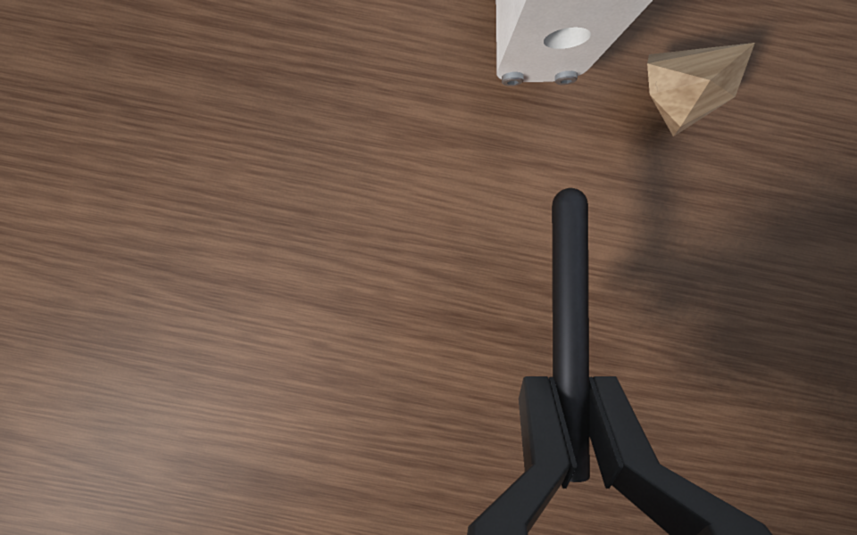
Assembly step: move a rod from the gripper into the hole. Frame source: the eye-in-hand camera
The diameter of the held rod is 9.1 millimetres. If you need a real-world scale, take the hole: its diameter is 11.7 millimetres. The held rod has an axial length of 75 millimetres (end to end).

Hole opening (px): (566, 38)
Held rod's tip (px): (569, 188)
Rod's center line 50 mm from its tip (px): (570, 378)
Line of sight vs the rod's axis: 79°
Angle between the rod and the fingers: 49°
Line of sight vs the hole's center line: 67°
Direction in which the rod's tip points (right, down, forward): [0.00, -1.00, 0.02]
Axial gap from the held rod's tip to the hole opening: 38.3 mm
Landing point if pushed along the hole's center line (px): (569, 38)
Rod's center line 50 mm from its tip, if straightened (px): (570, 374)
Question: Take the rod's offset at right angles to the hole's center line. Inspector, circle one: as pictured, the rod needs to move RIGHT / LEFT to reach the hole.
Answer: Left
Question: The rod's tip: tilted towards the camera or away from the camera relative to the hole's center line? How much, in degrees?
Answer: Away, 5°
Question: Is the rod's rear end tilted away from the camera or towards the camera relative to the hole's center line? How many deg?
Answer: Towards, 5°
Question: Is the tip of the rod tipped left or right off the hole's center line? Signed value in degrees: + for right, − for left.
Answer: 0
